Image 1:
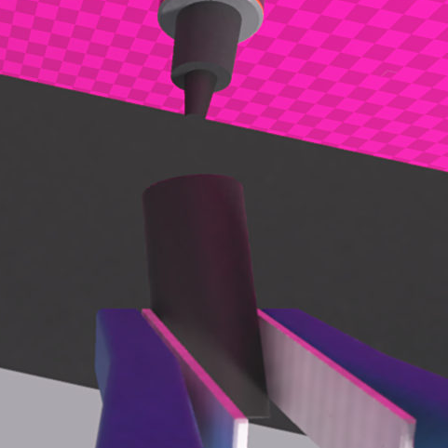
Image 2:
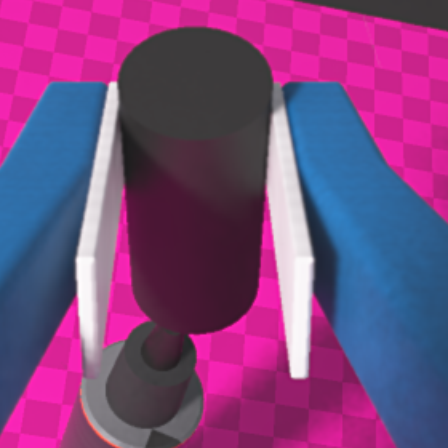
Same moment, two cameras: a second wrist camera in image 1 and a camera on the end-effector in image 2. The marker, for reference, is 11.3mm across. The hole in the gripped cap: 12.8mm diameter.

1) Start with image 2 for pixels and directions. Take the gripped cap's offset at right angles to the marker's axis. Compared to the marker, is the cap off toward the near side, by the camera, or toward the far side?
Toward the near side, 2.3 mm.

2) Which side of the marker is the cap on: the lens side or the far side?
the lens side

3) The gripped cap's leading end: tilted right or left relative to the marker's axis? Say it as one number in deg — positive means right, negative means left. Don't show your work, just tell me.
13

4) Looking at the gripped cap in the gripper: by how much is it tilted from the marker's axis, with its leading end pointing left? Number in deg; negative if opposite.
-13

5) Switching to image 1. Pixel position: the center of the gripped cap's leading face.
x=190, y=190

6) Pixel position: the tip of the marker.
x=195, y=118

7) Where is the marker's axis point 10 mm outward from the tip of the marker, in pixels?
x=187, y=171

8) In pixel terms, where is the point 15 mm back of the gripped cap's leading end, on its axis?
x=199, y=281

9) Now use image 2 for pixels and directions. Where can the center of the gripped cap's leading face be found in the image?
x=195, y=281

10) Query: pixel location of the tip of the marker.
x=173, y=323

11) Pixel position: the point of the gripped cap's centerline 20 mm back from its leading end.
x=195, y=177

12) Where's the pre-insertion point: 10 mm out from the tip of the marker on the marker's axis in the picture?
x=190, y=284

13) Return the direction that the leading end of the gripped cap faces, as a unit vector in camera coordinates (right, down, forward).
[0.00, 0.64, 0.77]

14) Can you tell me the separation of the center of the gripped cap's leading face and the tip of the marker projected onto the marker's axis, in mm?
14.5

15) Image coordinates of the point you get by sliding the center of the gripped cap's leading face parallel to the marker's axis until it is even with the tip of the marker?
x=170, y=338

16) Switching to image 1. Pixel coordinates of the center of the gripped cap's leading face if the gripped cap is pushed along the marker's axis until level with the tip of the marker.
x=201, y=112

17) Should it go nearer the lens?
No

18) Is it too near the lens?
Yes
